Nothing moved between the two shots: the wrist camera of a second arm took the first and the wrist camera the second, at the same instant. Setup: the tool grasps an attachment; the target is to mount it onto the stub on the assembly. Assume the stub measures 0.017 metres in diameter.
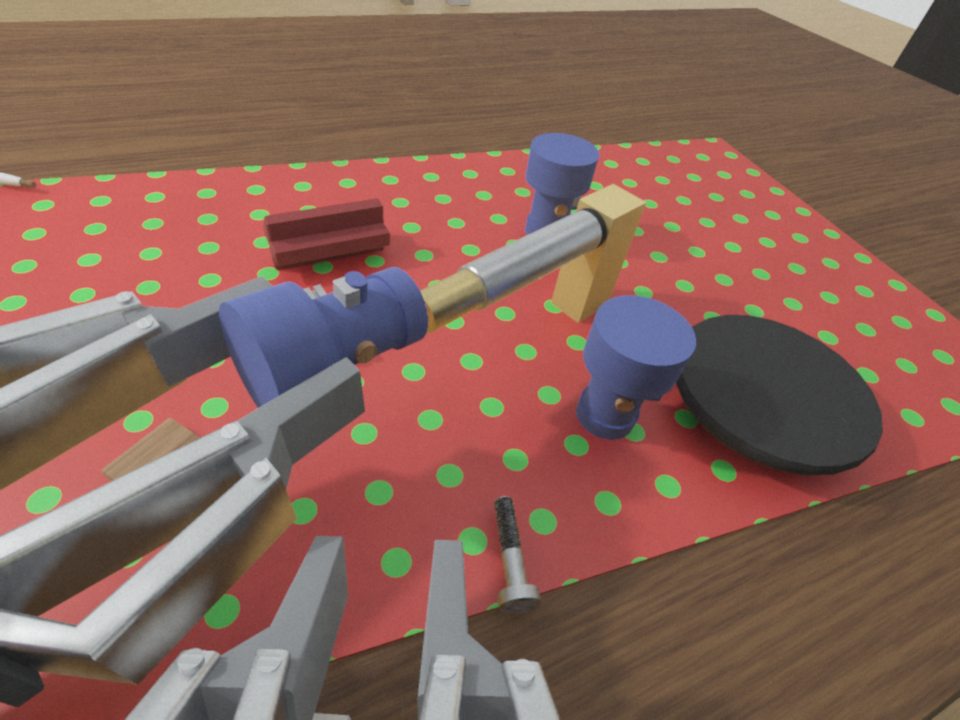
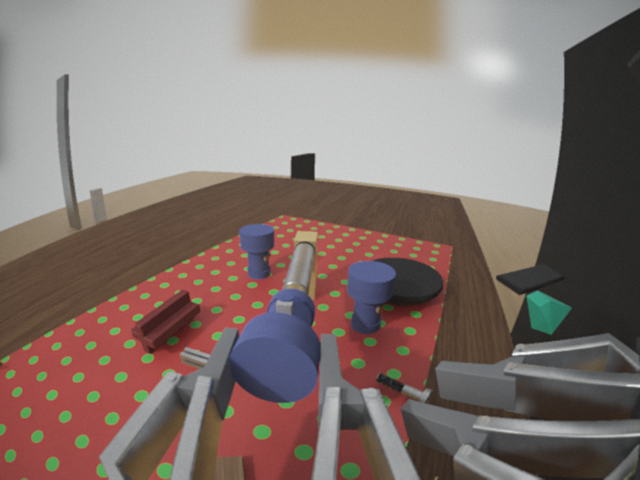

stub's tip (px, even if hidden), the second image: [290, 315]
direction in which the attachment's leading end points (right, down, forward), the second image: [0.07, -0.31, 0.95]
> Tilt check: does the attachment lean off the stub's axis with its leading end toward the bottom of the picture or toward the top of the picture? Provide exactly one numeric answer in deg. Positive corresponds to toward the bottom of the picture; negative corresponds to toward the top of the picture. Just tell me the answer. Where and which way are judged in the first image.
+4
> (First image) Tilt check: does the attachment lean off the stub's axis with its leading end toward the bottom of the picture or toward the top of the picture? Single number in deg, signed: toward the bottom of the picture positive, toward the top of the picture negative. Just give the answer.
+4
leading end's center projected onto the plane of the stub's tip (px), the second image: [294, 299]
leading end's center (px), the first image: [405, 304]
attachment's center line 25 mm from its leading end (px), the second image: [285, 331]
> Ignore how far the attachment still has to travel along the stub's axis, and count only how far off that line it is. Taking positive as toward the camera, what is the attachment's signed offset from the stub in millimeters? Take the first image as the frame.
+12 mm
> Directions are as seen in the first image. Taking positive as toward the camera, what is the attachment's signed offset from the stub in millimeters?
+12 mm
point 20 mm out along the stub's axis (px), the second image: [286, 333]
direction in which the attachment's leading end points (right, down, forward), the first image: [0.75, -0.38, 0.54]
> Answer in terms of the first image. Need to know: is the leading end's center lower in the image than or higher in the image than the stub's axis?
higher
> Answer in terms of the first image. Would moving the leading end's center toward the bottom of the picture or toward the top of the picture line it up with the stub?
down
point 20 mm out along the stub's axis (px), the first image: [379, 335]
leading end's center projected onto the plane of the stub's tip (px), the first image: [427, 293]
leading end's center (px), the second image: [292, 308]
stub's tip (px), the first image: [421, 314]
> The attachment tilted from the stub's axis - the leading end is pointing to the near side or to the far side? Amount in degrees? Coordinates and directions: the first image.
1° to the far side
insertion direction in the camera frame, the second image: [0.04, -0.37, 0.93]
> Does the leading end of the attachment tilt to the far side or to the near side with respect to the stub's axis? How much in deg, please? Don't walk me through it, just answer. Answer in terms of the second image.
3° to the far side
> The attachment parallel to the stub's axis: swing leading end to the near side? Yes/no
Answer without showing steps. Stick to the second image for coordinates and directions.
yes
